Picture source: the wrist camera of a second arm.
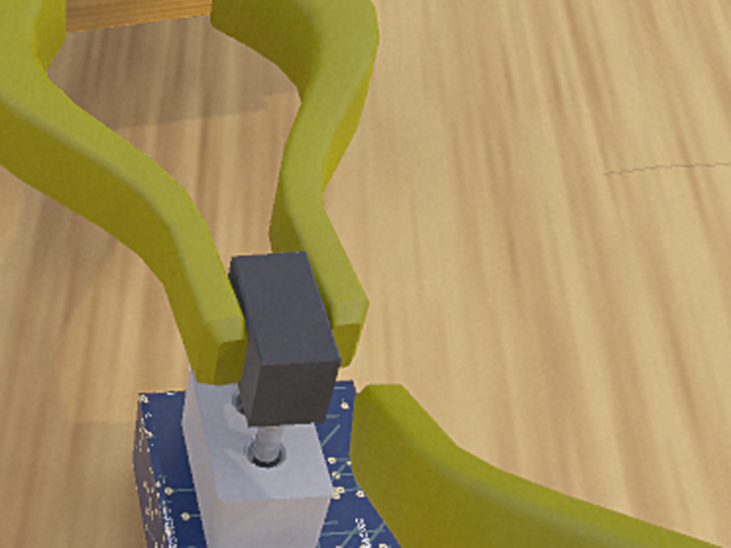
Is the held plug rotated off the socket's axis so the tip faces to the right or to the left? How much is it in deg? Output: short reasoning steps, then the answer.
Tip at (258, 426)
20 mm back along its center line: (280, 324)
If it were straight, that would be at (280, 324)
The difference has a component of 0.2 px to the left
At about 8.79 px/mm, that's 0.2 / 8.79 = 0.0 mm
Its top leans asin(0.0 / 20) = 0° that way
=> 0°

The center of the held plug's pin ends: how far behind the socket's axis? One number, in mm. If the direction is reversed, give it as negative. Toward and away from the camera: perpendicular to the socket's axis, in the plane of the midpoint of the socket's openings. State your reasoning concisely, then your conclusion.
Tip at (258, 426), socket at (258, 426)
Gap along the axis ≈ 0.2 mm
Pushed straight in, it lands at (258, 427)
Its miss has a component of 0.9 px toward the viewer
Scale that way ≈ 6.15 px/mm
Offset = 0.9 / 6.15 = 0.1 mm
=> -0.1

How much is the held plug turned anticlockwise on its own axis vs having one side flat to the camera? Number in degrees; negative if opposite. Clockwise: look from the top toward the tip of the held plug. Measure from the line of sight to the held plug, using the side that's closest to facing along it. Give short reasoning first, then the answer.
Across its tip, its midline runs from (247, 427) to (270, 425)
Square to the camera, that would run from (247, 423) to (270, 429)
So it's rolled about 21° anticlockwise
=> 21

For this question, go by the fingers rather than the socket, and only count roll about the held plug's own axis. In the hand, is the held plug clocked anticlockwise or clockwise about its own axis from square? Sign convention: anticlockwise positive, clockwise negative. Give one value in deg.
-5
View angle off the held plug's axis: 38°
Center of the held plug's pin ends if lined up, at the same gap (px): (258, 425)
